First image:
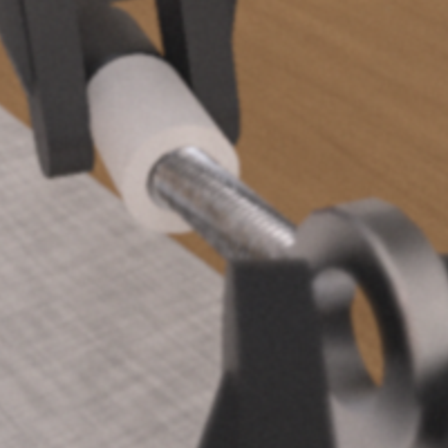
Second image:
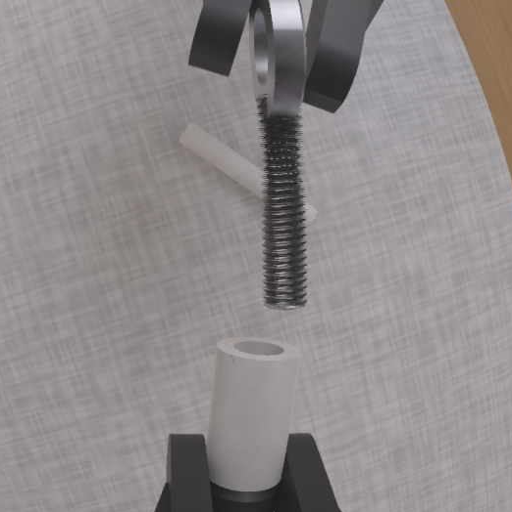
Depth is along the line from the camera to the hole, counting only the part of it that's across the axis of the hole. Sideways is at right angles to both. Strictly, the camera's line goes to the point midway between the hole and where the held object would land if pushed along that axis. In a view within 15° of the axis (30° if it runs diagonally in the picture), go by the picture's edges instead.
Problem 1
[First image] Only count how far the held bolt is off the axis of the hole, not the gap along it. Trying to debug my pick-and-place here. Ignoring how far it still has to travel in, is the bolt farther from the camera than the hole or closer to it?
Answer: Closer
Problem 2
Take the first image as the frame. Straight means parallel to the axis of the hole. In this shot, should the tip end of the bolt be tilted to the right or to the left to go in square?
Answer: It should be tilted to the right.
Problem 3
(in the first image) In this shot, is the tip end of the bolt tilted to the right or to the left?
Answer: It's tilted to the left.
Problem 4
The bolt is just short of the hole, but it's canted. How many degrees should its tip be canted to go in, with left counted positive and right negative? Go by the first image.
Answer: -8.0°
